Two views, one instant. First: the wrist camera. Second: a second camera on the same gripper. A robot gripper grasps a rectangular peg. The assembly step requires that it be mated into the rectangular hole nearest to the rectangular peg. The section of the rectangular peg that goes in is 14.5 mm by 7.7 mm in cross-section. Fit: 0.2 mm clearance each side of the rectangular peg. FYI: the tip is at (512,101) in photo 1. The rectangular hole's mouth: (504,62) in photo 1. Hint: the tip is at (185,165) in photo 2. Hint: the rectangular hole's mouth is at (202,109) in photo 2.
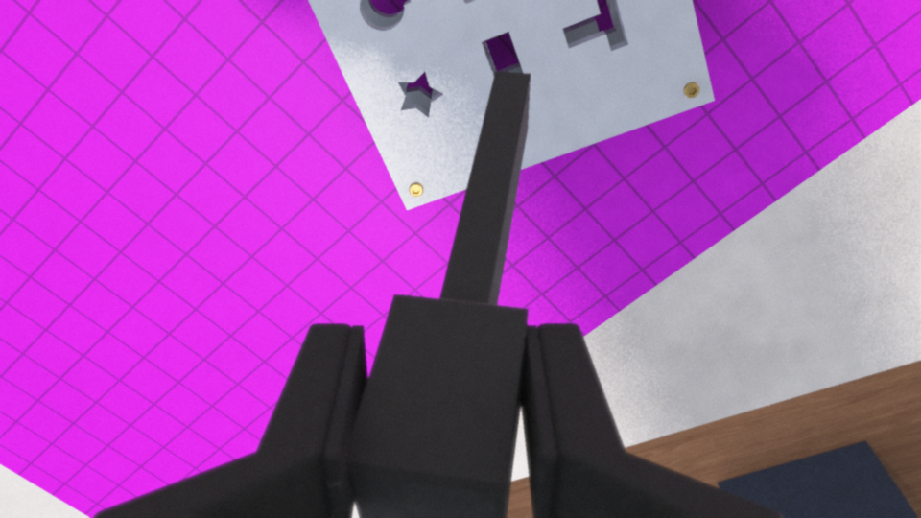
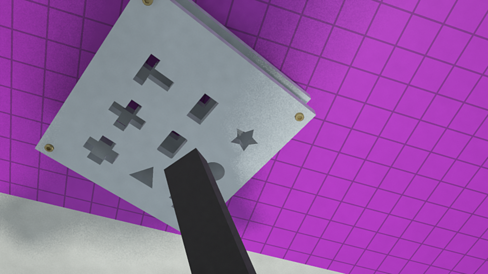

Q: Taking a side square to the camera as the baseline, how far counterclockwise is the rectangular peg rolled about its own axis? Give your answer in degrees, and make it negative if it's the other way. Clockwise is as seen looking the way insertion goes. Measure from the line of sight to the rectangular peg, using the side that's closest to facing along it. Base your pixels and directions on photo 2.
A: 18
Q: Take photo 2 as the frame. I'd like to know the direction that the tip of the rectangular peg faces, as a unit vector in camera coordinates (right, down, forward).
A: [-0.31, -0.49, 0.82]
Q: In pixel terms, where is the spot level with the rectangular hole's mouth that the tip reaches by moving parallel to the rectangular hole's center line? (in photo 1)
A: (503,53)
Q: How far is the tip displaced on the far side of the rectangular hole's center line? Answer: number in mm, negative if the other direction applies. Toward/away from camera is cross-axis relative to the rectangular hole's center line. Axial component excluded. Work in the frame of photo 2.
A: 1.9
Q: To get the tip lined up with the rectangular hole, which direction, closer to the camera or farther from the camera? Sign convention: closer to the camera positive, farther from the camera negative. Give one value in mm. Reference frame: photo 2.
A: 1.9
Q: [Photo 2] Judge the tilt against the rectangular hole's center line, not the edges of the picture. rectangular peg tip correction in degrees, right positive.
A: 18
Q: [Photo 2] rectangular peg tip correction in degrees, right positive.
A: 18
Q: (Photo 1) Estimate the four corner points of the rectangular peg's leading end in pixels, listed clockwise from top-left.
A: (495,71), (530,73), (527,129), (494,126)
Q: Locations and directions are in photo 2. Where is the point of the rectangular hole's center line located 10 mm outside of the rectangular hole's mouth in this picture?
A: (200,119)
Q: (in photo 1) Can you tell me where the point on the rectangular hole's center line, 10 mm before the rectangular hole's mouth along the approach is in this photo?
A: (505,72)
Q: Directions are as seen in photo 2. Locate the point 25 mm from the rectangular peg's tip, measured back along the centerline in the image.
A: (200,206)
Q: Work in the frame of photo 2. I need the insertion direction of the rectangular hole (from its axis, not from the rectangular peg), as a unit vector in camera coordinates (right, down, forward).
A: [0.01, -0.51, 0.86]
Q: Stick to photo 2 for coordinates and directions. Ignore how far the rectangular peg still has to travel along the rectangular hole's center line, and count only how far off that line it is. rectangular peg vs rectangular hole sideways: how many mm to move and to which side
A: 1.5 mm, right
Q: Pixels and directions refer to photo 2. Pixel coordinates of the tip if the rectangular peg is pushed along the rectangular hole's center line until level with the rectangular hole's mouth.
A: (198,112)
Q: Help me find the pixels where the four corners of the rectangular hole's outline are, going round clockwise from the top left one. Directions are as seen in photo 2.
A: (204,93), (218,103), (200,124), (186,115)
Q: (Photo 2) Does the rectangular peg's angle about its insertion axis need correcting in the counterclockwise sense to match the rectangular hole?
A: Yes.
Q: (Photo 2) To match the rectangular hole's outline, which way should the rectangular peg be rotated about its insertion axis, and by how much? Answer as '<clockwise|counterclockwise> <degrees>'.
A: counterclockwise 21
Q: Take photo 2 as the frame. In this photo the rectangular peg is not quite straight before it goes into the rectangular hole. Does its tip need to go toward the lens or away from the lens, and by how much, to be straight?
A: Toward the lens, 5°
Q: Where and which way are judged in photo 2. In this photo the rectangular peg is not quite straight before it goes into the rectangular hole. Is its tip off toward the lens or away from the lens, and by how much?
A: Away from the lens, 5°
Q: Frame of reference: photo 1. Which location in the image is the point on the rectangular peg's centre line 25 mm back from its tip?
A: (497,171)
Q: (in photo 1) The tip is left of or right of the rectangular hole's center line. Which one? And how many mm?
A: 0.3 mm left
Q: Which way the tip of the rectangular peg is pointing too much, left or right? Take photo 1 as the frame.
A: It points too much to the right.
